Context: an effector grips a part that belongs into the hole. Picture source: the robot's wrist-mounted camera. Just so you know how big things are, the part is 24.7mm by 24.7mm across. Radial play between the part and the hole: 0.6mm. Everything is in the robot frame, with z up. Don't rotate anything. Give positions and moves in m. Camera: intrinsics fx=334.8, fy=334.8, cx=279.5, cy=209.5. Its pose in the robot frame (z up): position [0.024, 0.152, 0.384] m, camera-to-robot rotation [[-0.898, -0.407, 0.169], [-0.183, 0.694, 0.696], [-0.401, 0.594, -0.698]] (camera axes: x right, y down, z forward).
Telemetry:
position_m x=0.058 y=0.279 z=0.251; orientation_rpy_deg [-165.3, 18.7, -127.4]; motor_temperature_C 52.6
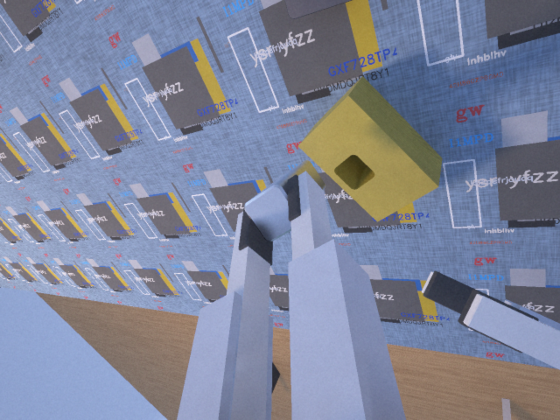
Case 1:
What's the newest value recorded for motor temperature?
52.6 C

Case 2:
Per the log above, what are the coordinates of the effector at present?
x=0.058 y=0.279 z=0.251

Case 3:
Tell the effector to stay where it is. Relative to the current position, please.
x=0.000 y=0.000 z=0.000
